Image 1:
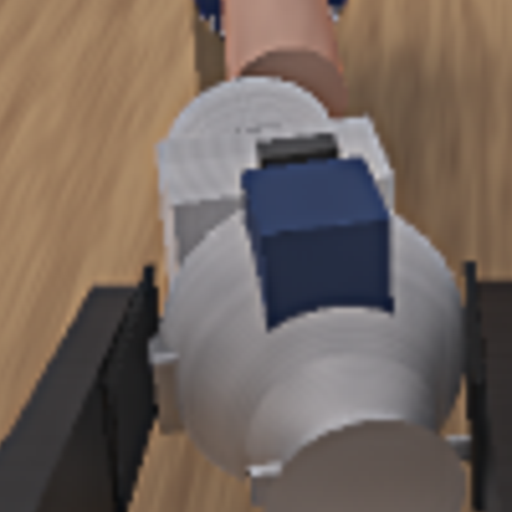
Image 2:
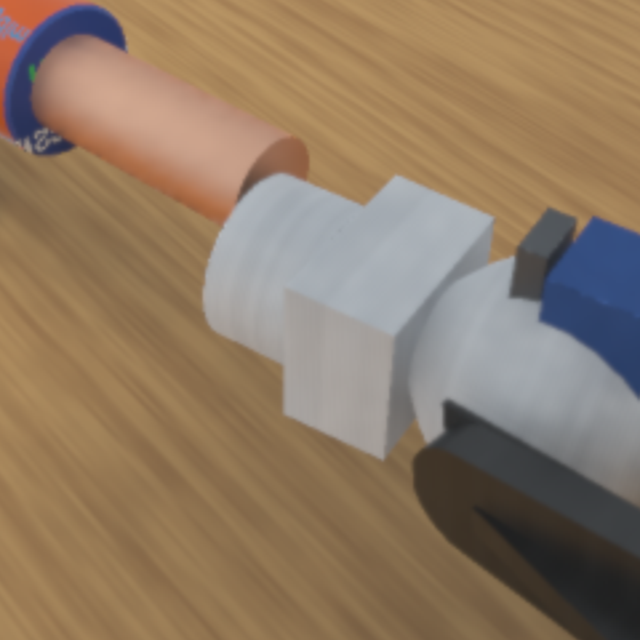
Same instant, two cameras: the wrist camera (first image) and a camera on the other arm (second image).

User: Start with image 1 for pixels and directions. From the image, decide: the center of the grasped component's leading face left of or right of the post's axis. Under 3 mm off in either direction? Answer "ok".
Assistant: Left
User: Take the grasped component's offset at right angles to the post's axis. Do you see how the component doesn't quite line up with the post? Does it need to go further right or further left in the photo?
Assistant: It needs to go further right.
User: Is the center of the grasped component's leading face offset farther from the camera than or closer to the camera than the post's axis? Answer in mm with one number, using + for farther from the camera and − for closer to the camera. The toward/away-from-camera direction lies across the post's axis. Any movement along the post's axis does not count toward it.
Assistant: 6
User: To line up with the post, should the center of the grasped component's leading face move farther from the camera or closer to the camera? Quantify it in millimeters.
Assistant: 6 mm closer
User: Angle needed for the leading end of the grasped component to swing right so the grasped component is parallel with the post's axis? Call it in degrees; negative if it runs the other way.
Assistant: 6
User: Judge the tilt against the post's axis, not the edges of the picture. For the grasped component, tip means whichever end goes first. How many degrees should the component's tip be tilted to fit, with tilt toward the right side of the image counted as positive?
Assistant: 6°
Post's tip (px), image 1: (289, 100)
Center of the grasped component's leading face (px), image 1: (249, 155)
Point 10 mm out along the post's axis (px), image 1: (295, 142)
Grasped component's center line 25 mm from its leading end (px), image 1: (287, 270)
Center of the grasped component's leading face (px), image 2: (253, 253)
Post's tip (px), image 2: (272, 189)
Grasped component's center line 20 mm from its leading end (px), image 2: (400, 319)
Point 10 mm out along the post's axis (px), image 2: (339, 225)
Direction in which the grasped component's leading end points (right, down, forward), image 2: [-0.85, -0.36, 0.38]
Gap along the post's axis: 1 mm
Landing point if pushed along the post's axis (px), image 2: (246, 249)
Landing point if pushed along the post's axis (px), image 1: (249, 150)
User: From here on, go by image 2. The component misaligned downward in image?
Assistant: Yes
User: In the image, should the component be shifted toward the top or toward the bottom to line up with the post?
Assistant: Toward the top
